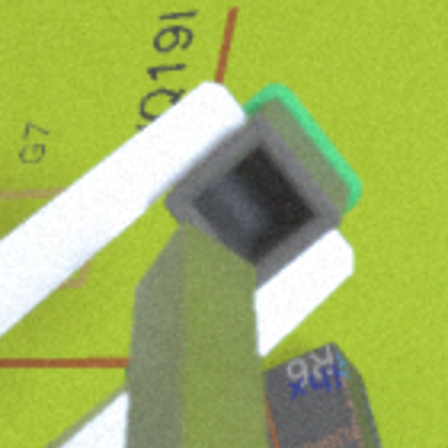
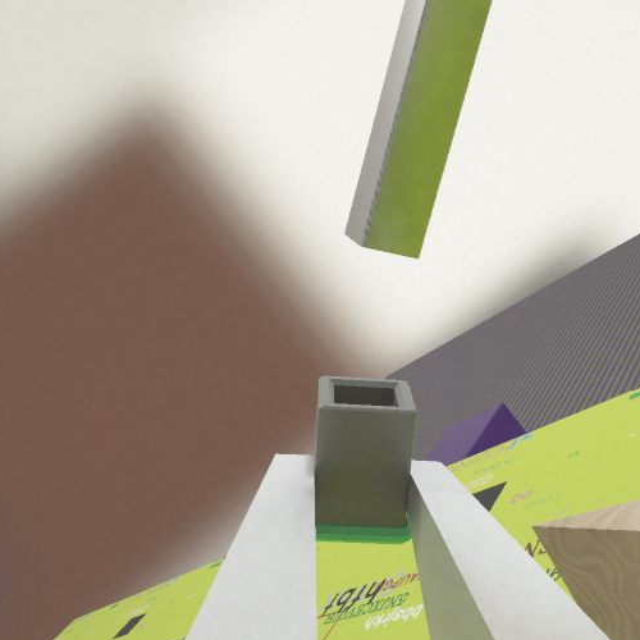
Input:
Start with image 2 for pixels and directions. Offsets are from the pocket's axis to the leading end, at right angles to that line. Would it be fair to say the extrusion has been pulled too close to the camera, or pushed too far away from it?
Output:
pulled

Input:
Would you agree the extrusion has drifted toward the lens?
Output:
Yes

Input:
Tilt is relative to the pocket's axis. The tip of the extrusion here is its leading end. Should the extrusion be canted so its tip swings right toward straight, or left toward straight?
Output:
Right

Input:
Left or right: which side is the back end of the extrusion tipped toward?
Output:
Right

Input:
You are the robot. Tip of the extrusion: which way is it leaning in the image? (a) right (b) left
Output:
b
